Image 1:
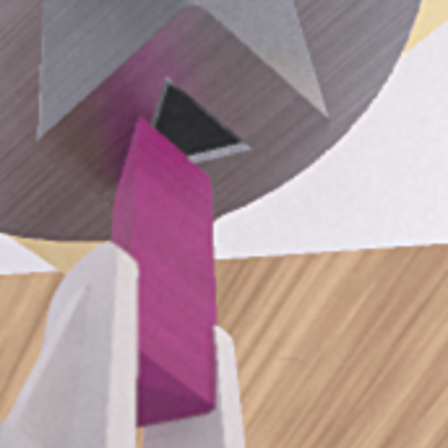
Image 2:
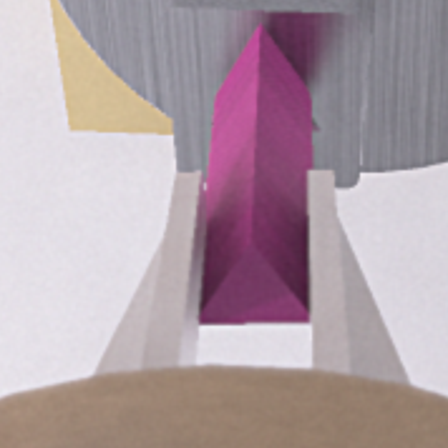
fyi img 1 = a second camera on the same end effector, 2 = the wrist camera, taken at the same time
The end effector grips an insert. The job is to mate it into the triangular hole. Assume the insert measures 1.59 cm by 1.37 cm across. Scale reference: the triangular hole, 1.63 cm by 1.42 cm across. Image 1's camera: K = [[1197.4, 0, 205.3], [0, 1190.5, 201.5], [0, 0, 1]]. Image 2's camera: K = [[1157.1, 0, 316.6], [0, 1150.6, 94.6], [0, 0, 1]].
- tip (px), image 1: (155, 164)
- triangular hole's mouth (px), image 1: (184, 135)
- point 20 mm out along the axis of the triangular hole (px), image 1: (195, 214)
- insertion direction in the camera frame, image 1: [-0.09, -0.61, 0.79]
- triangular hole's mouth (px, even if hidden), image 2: (264, 102)
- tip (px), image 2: (262, 71)
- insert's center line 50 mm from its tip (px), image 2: (254, 279)
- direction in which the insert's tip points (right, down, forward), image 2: [-0.02, -0.55, 0.84]
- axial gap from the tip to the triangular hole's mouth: 1 mm
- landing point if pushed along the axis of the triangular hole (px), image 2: (263, 68)
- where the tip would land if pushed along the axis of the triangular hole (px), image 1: (154, 161)

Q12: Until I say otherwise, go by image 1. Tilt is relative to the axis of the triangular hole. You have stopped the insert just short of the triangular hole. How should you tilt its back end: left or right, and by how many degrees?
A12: Right, 4°

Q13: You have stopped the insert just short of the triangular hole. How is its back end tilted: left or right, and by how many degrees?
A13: Left, 4°

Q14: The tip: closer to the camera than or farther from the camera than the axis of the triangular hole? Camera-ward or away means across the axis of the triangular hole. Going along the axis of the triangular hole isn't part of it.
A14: farther

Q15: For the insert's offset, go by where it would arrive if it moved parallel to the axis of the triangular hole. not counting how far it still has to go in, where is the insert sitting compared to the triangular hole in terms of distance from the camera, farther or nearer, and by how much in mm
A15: farther, 4 mm

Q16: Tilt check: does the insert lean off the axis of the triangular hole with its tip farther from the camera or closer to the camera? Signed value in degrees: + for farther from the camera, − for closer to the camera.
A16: 5

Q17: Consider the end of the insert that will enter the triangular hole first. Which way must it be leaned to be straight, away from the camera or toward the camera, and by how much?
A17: Toward the camera, 5°

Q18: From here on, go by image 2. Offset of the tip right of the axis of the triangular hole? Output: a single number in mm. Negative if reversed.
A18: -1
